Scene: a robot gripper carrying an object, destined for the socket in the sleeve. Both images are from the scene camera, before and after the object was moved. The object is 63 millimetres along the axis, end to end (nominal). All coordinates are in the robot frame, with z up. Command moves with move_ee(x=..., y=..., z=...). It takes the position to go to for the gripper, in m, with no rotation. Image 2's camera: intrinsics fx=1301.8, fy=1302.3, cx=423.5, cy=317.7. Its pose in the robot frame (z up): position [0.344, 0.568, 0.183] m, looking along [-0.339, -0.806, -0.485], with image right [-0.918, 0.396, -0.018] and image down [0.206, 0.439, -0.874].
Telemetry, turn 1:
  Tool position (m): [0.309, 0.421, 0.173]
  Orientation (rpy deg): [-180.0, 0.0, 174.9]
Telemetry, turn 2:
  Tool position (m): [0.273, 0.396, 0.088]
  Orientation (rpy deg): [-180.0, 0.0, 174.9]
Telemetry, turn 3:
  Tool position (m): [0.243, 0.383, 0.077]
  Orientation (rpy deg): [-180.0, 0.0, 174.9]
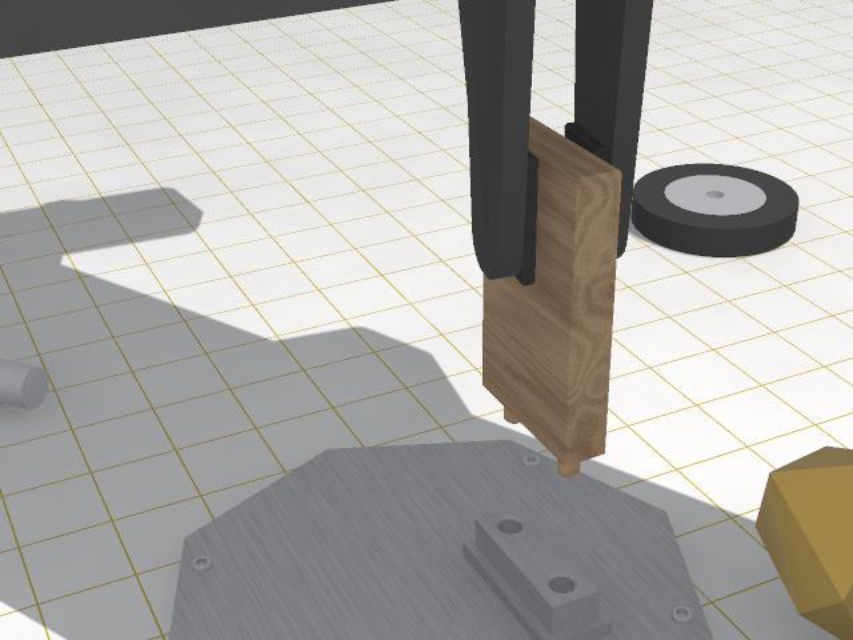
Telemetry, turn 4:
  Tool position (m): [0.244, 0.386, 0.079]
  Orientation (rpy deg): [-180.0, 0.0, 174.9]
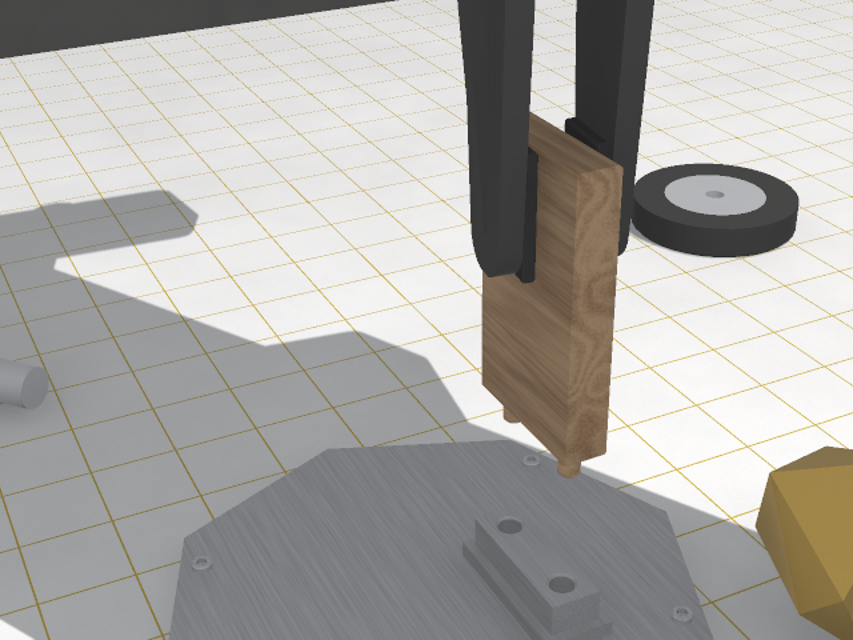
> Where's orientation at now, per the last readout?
[-180.0, 0.0, 174.9]
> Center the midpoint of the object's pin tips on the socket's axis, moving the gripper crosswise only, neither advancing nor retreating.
move_ee(x=0.244, y=0.386, z=0.079)
